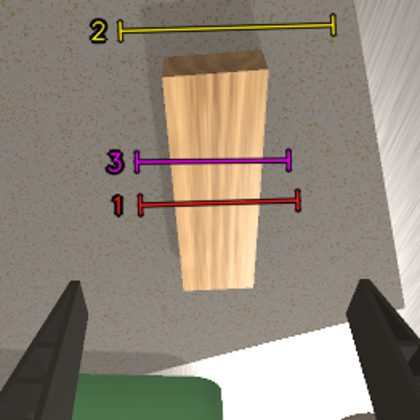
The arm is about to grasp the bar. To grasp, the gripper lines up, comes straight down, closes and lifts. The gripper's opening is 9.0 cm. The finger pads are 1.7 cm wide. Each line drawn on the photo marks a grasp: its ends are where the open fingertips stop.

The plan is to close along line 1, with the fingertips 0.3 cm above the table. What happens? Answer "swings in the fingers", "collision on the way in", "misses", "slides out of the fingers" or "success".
success
